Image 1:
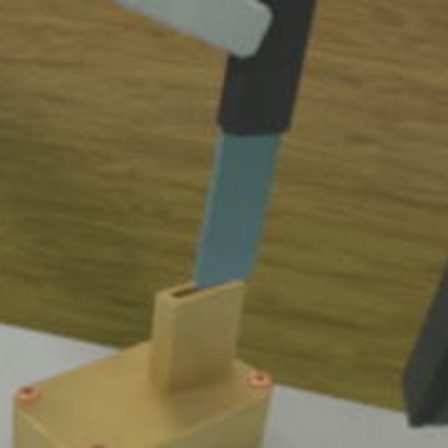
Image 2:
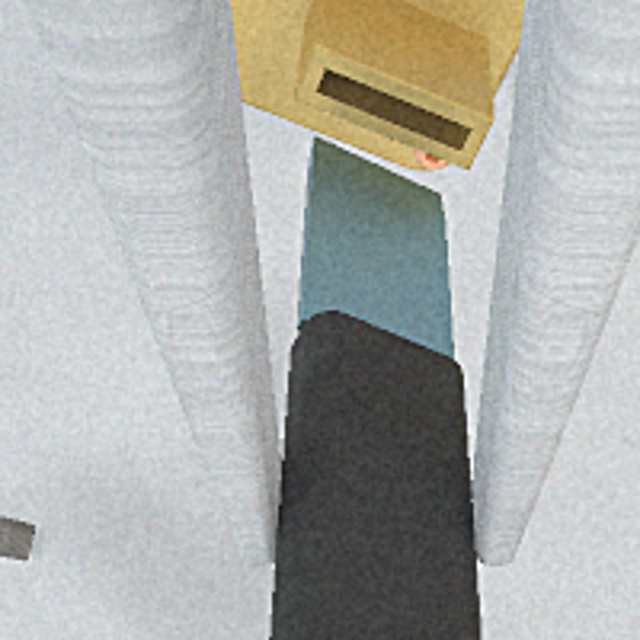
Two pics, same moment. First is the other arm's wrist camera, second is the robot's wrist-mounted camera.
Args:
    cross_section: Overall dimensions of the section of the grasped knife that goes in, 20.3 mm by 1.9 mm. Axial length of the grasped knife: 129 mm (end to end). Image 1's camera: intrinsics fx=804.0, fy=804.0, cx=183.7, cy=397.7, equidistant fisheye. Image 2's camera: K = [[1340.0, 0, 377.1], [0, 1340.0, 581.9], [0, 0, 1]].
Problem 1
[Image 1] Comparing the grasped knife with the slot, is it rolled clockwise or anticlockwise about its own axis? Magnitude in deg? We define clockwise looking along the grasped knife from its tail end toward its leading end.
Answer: clockwise, 4 degrees
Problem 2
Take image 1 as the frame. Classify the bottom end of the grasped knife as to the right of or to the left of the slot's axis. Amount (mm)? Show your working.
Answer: Leading end at x=222, y=282, slot at x=202, y=287
Gap along the axis ≈ 4.2 mm
Pushed straight in, it lands at x=220, y=296
Its miss has a component of 19.1 px to the right
Scale that way ≈ 3.6 px/mm
Offset = 19.1 / 3.6 = 5.3 mm
=> right, 5.3 mm
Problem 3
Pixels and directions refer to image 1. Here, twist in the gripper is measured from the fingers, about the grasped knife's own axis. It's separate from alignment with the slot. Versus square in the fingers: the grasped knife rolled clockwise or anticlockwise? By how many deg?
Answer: clockwise, 27 degrees
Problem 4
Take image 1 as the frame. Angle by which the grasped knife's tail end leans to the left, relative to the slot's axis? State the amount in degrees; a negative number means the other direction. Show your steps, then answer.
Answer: Leading end at x=222, y=282
50 mm back along its center line: x=257, y=106
If it were straight, that would be at x=246, y=104
The difference has a component of 10.9 px to the right
At about 4.03 px/mm, that's 10.9 / 4.03 = 2.7 mm
Its tail end leans asin(2.7 / 50) = 3° that way, so its leading end points to the left
=> -3
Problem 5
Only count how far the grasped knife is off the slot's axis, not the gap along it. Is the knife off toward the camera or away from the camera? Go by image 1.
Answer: toward the camera
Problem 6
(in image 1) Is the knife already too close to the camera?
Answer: Yes
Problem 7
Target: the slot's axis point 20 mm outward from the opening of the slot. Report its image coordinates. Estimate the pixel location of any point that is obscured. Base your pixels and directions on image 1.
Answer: x=210, y=221
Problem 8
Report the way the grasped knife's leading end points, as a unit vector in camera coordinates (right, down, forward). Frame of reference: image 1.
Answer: [-0.16, 0.82, 0.55]
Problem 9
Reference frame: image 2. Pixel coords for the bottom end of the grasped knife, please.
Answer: x=377, y=167
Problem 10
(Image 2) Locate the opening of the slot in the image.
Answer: x=394, y=110
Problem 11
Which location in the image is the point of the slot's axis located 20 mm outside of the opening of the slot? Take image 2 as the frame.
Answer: x=393, y=179
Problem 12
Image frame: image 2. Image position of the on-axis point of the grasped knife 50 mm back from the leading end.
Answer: x=377, y=393
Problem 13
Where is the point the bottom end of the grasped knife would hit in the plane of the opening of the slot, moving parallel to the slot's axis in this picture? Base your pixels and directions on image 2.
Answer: x=378, y=153
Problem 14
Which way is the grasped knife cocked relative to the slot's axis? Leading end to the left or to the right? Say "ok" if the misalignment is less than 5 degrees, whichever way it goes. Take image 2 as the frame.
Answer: ok
